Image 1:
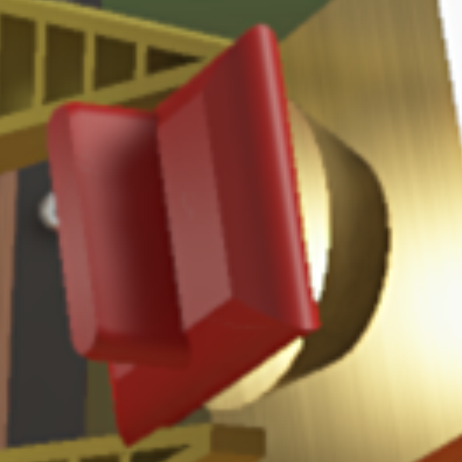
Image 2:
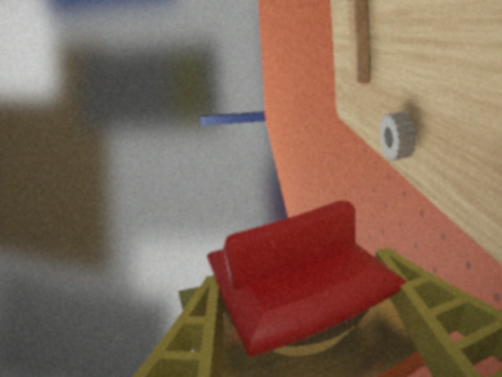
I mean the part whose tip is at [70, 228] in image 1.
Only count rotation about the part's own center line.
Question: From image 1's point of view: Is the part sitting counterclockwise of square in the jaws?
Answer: Yes

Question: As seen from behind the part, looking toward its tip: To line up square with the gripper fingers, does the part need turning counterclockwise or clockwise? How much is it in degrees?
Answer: Counterclockwise, 17 degrees

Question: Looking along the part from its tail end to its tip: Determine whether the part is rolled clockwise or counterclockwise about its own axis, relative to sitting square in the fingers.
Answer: Clockwise

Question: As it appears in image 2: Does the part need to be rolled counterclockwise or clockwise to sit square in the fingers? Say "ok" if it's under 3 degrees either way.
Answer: Clockwise

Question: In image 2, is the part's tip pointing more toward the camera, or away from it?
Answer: Toward
